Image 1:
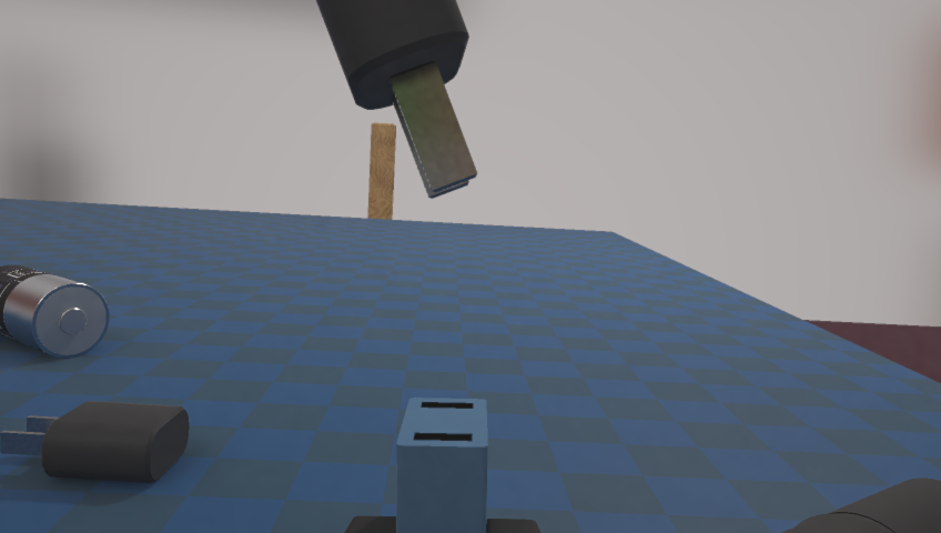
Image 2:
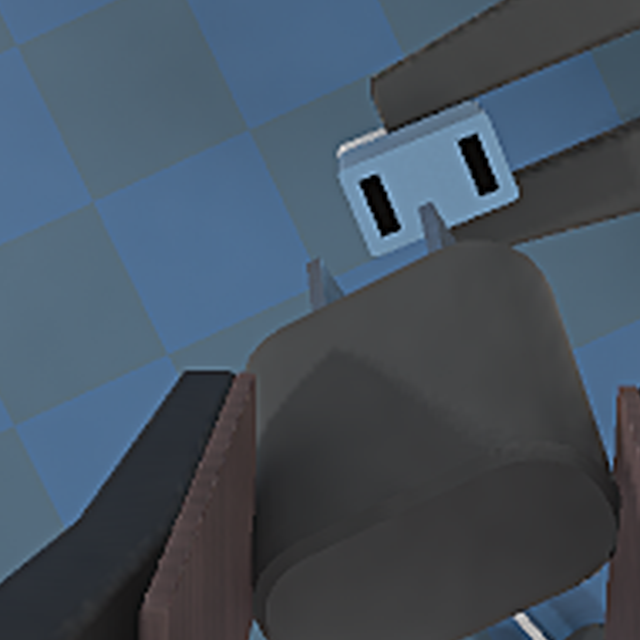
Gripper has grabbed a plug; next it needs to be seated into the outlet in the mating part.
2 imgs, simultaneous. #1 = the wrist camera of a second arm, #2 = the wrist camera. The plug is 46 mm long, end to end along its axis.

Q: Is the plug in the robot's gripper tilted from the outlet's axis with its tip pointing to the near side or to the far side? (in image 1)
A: near side
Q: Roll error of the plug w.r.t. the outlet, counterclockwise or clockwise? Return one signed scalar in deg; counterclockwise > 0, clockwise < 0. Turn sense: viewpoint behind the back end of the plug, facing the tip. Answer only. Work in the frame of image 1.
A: 7
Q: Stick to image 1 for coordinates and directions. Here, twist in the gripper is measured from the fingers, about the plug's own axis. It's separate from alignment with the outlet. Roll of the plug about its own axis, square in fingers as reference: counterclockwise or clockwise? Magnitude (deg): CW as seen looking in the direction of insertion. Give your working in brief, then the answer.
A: Across its tip, its midline runs from (431, 196) to (473, 180)
Square in the fingers, that would run from (433, 196) to (472, 180)
So it's rolled about 28° counterclockwise
Answer: counterclockwise, 28°
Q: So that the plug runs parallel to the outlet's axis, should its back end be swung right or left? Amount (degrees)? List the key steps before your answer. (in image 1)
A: Tip at (452, 188)
20 mm back along its center line: (400, 51)
If it were straight, that would be at (454, 39)
The difference has a component of 54.5 px left
At about 7.39 px/mm, that's 54.5 / 7.39 = 7.4 mm
Its back end leans asin(7.4 / 20) = 22° that way, so its tip points right
Answer: right, 22°
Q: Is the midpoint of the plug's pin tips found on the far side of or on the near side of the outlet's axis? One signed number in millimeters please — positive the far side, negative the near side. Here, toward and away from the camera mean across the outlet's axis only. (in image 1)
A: 6.7
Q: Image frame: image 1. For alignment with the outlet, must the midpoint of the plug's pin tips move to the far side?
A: no
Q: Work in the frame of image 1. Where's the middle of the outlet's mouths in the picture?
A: (445, 420)
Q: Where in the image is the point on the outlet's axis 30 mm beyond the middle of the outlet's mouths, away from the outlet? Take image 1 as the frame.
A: (448, 196)
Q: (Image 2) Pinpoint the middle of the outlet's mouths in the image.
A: (429, 185)
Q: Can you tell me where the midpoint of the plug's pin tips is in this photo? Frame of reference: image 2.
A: (382, 253)
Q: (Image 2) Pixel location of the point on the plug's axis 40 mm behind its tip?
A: (431, 521)
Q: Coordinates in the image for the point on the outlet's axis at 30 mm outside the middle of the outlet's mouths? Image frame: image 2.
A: (444, 229)
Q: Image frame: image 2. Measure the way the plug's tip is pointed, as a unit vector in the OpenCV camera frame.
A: [-0.13, -0.50, 0.86]
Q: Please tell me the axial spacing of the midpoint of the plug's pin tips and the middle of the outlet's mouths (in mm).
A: 30.8 mm
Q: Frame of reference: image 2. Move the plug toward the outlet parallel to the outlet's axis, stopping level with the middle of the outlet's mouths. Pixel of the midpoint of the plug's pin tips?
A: (376, 204)
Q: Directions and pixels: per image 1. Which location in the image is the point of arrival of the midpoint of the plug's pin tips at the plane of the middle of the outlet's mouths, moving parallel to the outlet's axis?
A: (449, 404)
